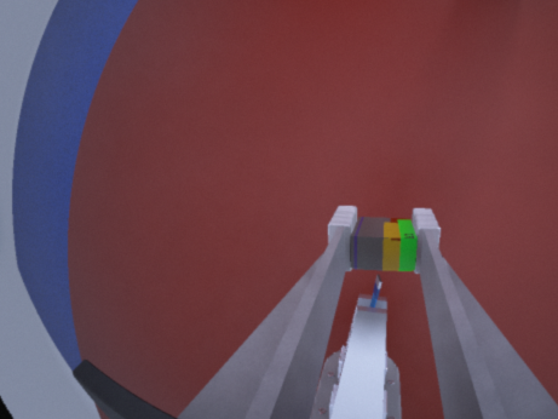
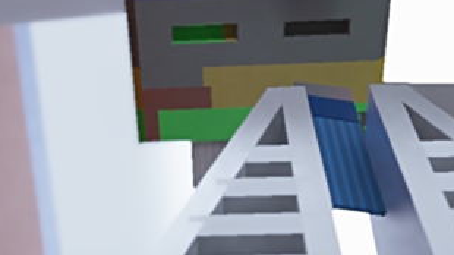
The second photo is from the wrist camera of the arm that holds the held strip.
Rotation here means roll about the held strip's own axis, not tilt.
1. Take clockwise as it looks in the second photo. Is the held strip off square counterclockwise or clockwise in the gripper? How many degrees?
clockwise, 11°
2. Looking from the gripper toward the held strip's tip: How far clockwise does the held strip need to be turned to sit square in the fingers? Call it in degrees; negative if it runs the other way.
-11
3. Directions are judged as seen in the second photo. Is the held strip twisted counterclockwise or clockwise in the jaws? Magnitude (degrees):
clockwise, 11°
